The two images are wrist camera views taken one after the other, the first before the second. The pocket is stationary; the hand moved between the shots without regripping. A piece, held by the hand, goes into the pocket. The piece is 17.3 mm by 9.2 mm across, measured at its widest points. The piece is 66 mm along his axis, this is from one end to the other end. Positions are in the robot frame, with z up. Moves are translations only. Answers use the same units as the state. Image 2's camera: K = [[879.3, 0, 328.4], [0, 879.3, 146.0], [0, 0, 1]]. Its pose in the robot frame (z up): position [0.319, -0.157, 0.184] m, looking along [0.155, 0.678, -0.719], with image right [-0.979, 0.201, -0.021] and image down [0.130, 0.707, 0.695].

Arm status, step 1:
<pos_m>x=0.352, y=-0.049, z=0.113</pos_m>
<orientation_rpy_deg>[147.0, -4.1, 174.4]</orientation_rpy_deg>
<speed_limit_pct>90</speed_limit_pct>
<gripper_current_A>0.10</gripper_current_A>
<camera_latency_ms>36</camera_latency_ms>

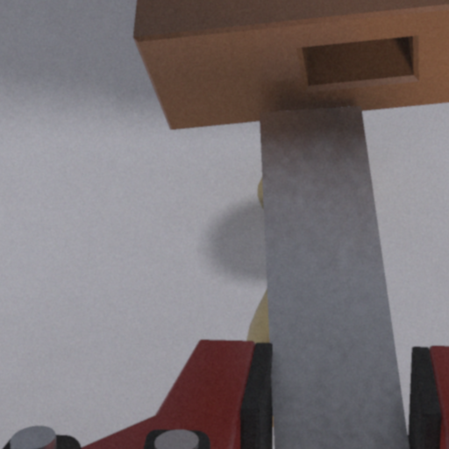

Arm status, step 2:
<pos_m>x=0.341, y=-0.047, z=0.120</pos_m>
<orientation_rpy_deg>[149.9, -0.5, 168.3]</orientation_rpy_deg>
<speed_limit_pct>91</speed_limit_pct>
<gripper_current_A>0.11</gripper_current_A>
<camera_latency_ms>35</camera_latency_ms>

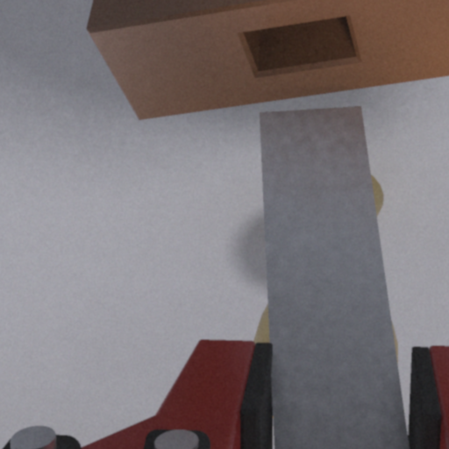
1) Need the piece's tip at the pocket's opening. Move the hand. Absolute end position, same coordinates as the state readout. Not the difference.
x=0.341, y=-0.057, z=0.110

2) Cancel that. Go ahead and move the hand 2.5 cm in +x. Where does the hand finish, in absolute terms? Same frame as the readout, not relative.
x=0.366, y=-0.047, z=0.120
